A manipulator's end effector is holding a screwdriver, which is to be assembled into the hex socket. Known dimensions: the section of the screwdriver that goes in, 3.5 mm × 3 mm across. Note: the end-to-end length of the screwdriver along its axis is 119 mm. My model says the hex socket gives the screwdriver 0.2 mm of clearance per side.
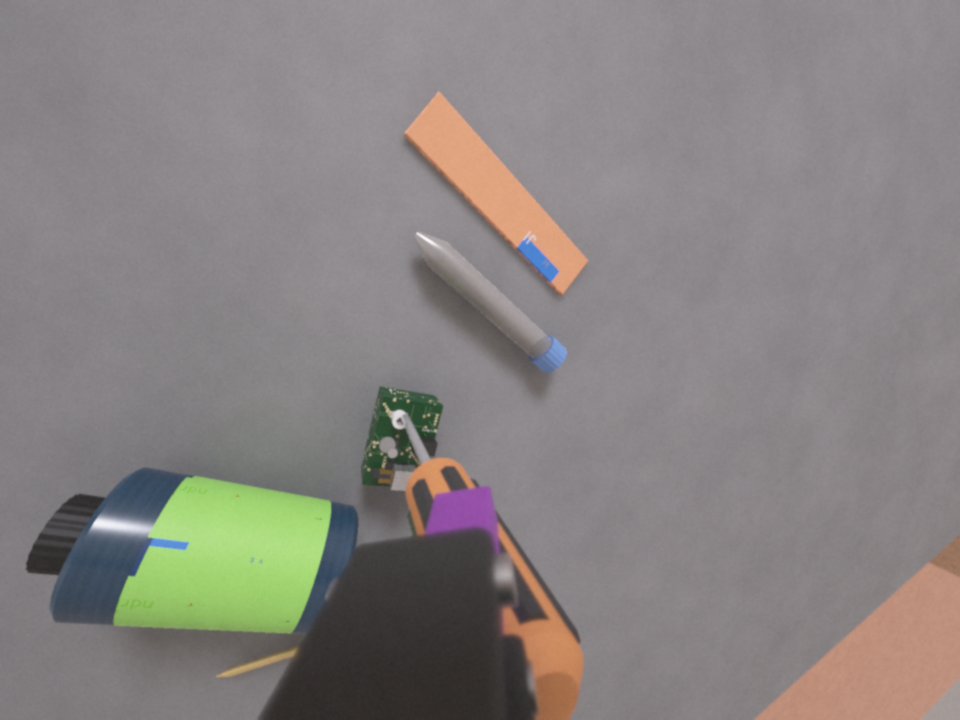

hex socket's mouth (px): x=400, y=421
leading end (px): x=405, y=417
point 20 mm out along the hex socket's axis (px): x=408, y=439
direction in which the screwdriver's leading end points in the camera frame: [-0.34, -0.19, 0.92]
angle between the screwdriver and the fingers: 21 degrees
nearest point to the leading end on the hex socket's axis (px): x=401, y=422
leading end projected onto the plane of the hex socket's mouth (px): x=404, y=416
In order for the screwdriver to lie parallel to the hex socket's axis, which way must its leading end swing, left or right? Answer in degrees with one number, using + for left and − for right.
0
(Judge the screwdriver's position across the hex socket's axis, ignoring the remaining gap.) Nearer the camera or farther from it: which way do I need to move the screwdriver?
Farther from it.
